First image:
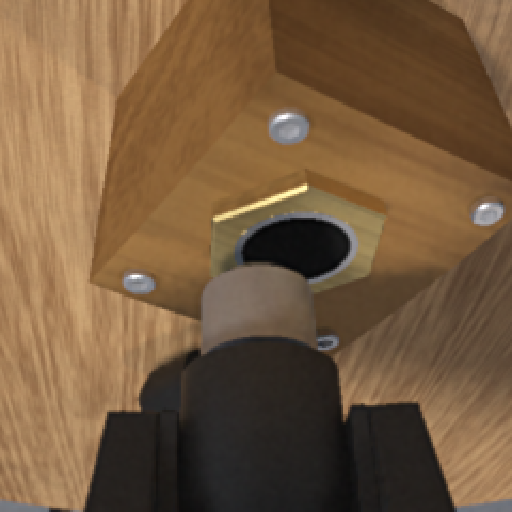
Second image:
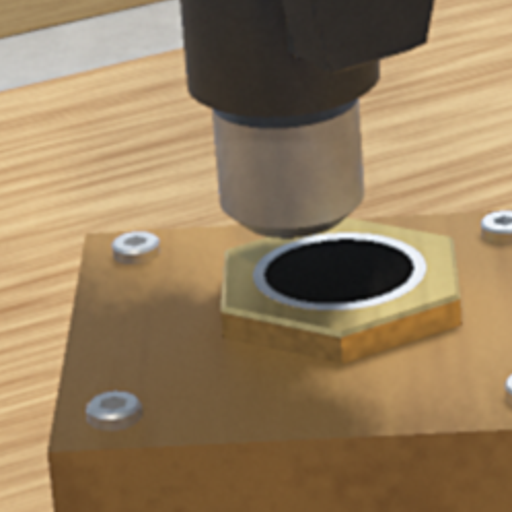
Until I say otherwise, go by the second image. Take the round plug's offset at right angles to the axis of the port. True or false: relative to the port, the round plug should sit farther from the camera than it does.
False
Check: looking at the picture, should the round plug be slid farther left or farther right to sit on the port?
Farther right
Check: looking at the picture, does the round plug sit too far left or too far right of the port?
Too far left
